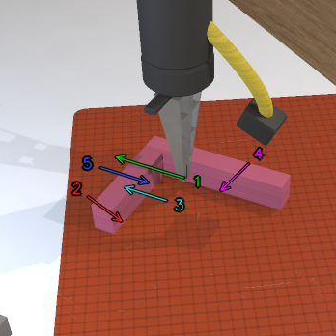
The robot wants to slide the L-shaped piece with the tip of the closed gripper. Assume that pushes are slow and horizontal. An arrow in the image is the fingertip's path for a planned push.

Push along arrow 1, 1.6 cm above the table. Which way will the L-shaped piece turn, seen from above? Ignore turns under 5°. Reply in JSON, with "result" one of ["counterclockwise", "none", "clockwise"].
{"result": "none"}
